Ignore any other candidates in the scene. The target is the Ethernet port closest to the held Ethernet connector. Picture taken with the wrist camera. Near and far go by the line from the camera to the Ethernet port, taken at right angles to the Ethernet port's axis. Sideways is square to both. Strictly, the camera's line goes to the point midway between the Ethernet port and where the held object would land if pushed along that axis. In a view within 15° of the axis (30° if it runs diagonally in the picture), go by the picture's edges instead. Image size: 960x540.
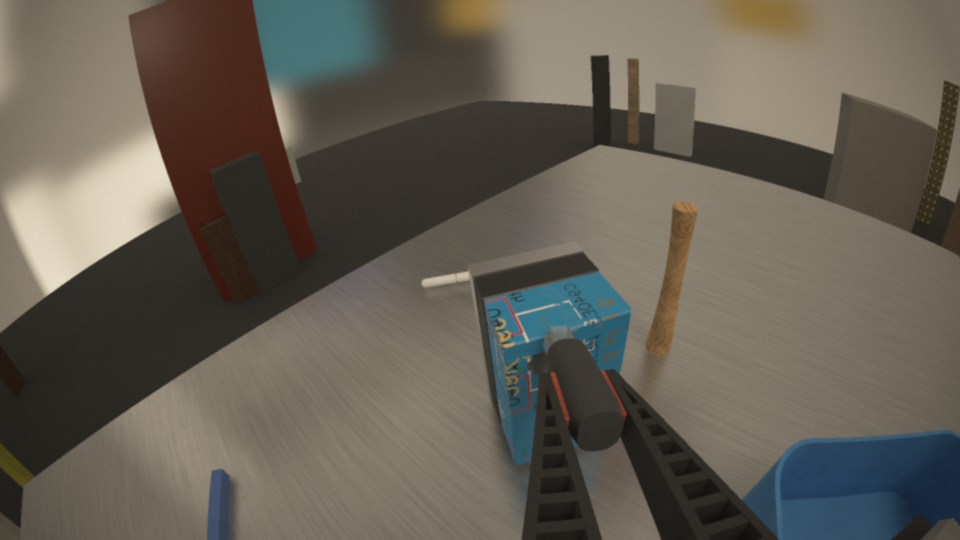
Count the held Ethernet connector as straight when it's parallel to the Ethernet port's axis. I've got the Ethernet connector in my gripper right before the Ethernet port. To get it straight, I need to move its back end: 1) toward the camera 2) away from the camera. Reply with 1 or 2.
2
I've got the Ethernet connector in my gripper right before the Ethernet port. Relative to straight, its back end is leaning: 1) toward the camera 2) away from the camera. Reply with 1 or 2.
1
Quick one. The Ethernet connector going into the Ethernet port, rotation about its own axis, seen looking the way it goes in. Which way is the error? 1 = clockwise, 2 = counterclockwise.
1
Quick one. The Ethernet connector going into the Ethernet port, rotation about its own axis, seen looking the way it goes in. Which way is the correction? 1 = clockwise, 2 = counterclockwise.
2
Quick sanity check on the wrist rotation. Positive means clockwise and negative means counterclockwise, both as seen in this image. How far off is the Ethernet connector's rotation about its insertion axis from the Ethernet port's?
7°
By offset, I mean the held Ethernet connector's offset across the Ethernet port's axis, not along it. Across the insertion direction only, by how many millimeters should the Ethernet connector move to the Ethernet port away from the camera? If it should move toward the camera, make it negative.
+10 mm
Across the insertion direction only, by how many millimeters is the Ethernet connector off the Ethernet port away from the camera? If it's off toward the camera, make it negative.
-10 mm
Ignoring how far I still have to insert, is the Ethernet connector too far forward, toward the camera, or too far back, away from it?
It's too far forward.
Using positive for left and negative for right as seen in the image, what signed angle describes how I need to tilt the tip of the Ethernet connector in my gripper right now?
3°
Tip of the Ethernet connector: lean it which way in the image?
Left
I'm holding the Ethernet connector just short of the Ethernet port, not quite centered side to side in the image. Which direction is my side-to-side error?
Rightward.
